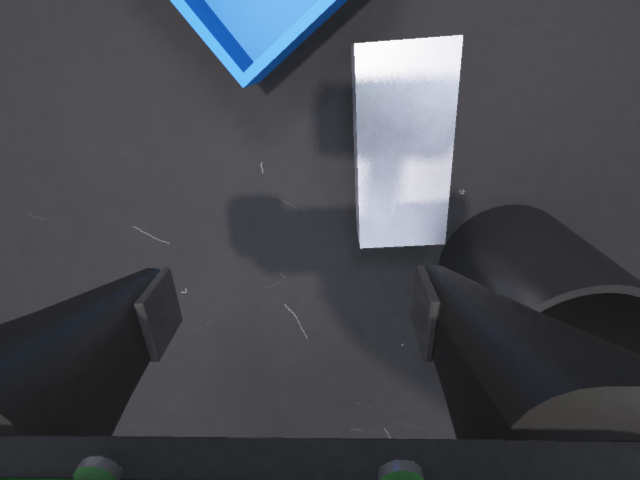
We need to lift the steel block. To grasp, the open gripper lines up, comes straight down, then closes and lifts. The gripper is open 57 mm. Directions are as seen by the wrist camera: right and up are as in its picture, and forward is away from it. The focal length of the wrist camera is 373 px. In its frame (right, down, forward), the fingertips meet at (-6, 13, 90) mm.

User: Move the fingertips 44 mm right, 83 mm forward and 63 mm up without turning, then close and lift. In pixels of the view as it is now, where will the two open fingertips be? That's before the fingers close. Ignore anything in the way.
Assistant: (340, 133) and (464, 130)

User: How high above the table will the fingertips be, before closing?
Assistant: 19 mm

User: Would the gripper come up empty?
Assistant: No
